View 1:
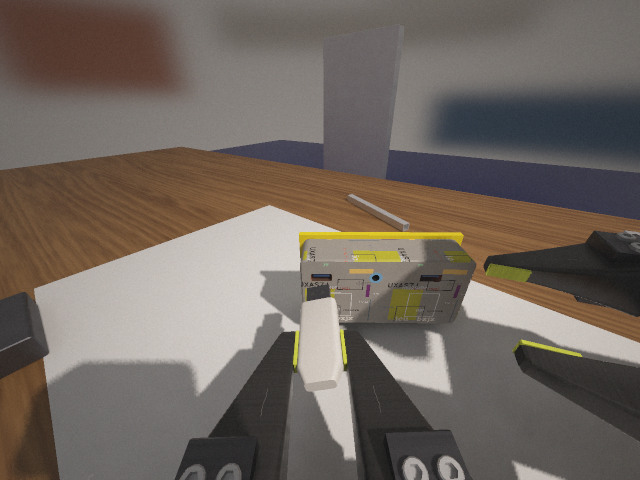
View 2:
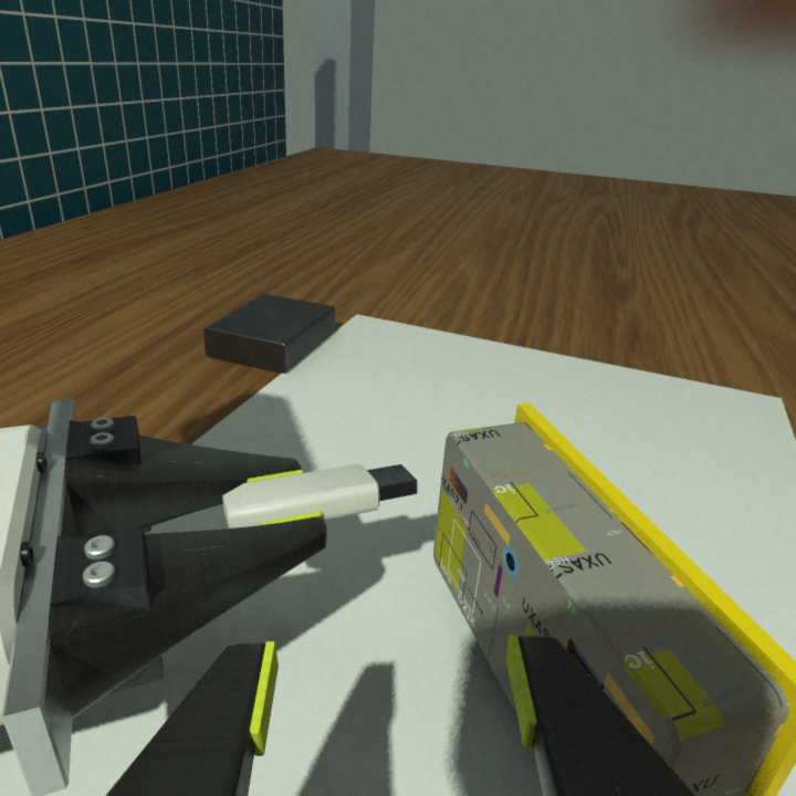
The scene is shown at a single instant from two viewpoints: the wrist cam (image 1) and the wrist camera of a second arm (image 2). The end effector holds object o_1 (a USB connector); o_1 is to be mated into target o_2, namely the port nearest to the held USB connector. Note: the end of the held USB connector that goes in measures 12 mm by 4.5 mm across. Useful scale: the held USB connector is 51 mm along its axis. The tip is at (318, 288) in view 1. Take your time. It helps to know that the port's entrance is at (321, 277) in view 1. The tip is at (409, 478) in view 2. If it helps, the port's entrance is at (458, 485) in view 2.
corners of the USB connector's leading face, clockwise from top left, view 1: (306, 287), (328, 283), (330, 289), (308, 293)
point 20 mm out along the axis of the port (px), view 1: (320, 301)
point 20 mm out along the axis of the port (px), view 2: (393, 495)
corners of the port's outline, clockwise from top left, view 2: (450, 466), (468, 491), (466, 505), (449, 480)
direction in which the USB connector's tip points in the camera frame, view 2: [0.93, -0.13, 0.35]
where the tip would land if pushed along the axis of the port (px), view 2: (458, 471)
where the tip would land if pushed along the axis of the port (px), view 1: (319, 271)
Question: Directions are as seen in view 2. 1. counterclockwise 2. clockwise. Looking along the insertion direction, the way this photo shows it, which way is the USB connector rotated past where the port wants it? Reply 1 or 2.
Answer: 1
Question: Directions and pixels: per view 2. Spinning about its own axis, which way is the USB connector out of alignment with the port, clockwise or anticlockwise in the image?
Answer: It's out anticlockwise.
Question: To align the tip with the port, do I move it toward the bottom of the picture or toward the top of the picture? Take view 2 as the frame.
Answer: down
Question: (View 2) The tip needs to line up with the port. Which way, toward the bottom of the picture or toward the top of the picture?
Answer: down
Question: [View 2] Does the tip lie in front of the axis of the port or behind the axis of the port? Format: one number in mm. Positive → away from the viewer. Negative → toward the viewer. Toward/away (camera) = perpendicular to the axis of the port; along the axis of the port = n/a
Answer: -1.9
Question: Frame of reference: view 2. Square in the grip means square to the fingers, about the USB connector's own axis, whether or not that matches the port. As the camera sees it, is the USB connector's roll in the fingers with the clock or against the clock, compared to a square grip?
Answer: against the clock
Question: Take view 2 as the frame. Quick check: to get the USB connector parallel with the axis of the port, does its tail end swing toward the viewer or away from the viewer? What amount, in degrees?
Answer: away, 2.2°
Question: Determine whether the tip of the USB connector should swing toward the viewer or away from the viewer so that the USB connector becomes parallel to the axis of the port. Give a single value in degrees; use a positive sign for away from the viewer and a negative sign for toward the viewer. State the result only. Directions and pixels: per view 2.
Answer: -2.2
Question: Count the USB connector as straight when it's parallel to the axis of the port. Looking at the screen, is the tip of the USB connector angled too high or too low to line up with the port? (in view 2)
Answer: Too high
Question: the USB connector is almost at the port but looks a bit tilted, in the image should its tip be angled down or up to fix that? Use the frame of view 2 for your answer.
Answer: its tip should be angled down.
